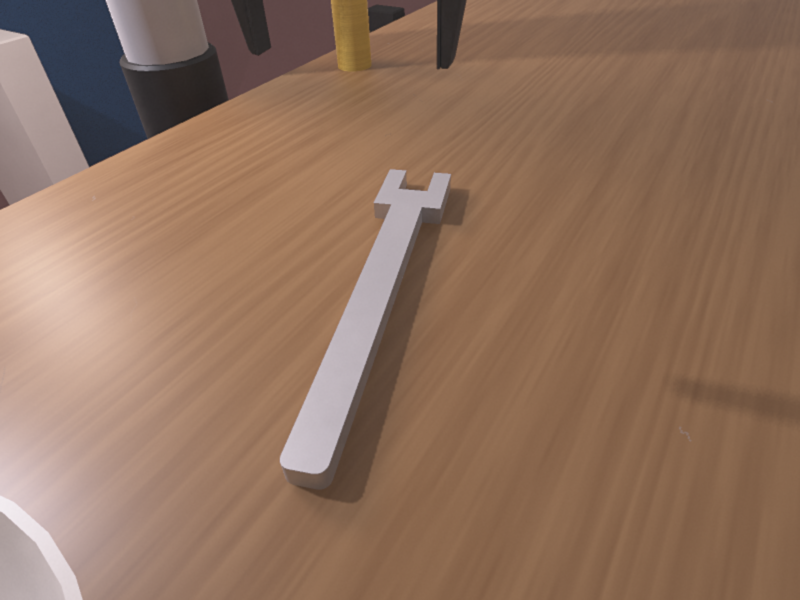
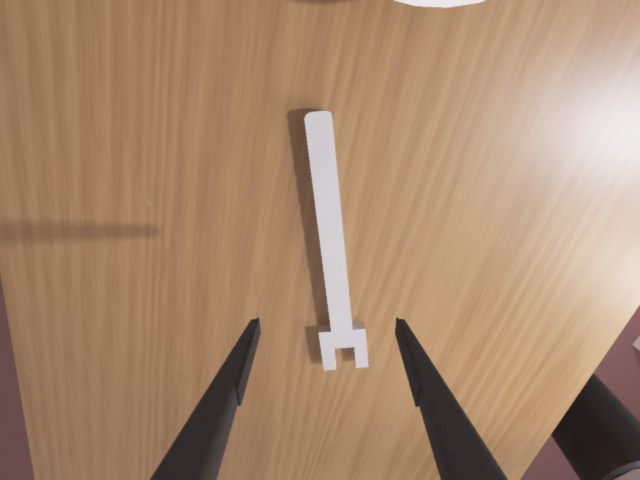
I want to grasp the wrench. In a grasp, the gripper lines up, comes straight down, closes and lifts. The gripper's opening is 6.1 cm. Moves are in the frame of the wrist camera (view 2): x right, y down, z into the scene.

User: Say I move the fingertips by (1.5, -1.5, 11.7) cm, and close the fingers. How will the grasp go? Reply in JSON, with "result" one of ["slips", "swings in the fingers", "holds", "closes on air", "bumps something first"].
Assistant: {"result": "holds"}
